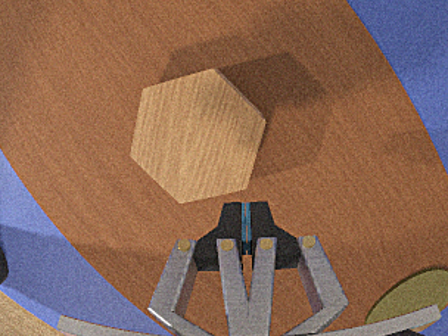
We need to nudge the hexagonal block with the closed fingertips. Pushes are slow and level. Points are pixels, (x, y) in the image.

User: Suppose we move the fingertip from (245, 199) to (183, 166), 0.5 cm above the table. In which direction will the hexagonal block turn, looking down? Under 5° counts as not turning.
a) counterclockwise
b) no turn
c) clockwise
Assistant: c

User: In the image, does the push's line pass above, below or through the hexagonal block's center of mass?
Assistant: Below it
